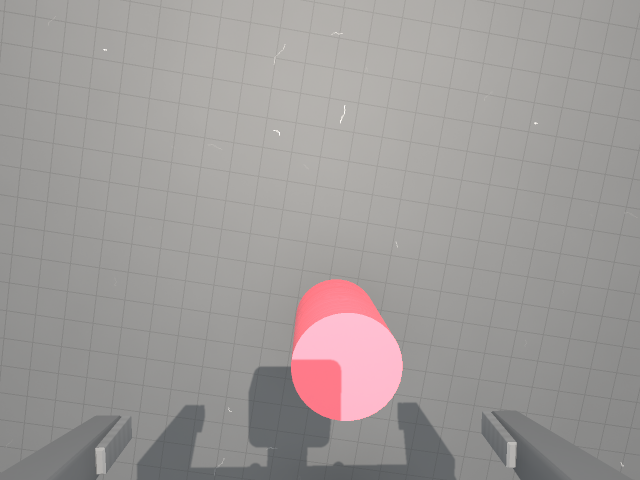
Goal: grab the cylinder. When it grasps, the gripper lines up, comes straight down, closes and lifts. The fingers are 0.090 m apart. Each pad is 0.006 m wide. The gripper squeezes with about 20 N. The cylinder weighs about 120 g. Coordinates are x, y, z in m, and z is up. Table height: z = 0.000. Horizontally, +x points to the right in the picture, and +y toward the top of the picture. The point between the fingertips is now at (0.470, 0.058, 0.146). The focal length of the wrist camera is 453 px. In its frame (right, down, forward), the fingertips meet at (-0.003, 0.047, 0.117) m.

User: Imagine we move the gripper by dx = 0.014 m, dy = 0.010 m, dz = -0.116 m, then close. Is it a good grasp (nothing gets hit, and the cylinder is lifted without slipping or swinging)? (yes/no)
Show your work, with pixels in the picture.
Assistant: Open fingertips: (246, 291) and (422, 290)
Their height above the table: 0.031 m
Way in: clear.
The fingers overlap it by 0.045 m from their tips.
They meet a corner or a slope.
That's too steep for friction to hold.
Answer: no

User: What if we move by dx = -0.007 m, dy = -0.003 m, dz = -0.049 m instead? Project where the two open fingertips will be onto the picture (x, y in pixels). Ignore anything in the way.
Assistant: (163, 367) and (410, 365)

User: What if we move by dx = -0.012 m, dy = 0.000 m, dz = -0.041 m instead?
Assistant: (143, 366) and (402, 363)

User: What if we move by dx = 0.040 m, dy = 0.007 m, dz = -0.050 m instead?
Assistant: (293, 336) and (536, 334)
